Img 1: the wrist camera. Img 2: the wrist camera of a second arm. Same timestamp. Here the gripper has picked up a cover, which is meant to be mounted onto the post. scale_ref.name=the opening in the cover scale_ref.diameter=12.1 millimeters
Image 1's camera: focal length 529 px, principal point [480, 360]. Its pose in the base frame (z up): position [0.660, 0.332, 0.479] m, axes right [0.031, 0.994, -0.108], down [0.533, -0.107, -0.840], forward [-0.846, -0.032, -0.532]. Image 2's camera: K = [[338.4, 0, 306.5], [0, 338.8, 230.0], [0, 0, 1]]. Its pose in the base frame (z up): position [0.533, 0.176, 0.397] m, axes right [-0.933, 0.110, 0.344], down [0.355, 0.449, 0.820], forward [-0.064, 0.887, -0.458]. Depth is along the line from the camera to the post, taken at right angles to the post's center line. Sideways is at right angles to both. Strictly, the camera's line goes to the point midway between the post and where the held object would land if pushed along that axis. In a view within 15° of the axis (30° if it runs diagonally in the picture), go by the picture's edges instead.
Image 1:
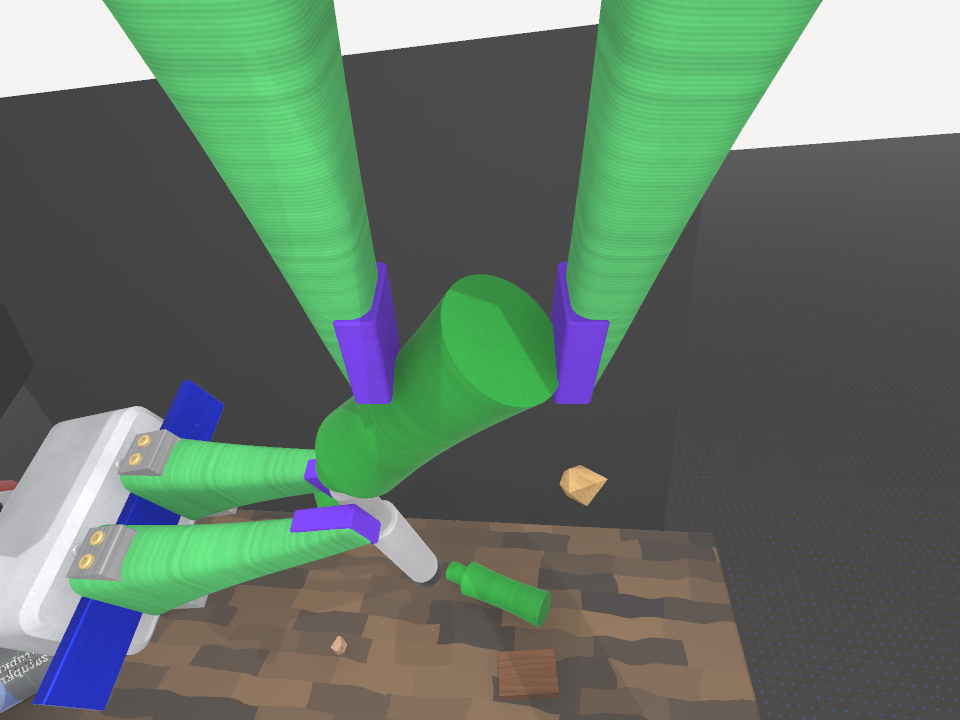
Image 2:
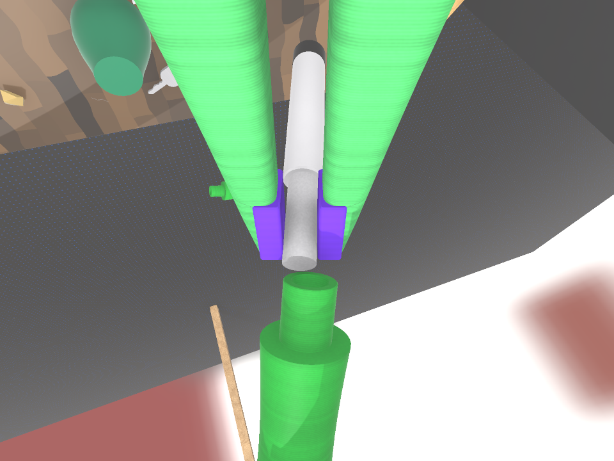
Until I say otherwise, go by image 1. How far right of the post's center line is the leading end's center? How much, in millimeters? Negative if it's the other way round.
2.7
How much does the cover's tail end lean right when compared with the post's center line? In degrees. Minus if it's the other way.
24
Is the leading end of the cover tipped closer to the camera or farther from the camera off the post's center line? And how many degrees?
36° farther
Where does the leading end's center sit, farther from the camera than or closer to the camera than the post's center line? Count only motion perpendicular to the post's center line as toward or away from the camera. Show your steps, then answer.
Image 1: leading end at [341, 467], post at [345, 484]
Image 2: leading end at [310, 280], post at [299, 263]
Let g be the gap along the axis, d the offset away from image 1's camera, and s the offset to the right in image 1
s ≈ 2.7 mm
In image 1 it looks 5.2 mm out along the axis: 0.53 g + 0.85 d - 0.01 s = 5.2
In image 2 it looks 5.0 mm out along the axis: 0.91 g - 0.32 d + 0.28 s = 5.0
Solving: g = 5.6 mm, d = 2.7 mm
Final answer: farther
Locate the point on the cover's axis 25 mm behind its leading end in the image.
[370, 443]
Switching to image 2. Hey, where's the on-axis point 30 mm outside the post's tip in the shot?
[294, 362]
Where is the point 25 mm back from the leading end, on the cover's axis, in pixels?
[304, 353]
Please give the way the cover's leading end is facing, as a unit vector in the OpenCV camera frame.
[0.08, -0.98, -0.19]
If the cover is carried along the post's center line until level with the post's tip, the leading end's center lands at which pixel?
[311, 263]
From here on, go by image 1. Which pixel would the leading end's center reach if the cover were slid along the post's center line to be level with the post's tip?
[347, 473]
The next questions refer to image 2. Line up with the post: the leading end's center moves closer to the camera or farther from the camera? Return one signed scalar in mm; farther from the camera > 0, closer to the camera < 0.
0.2
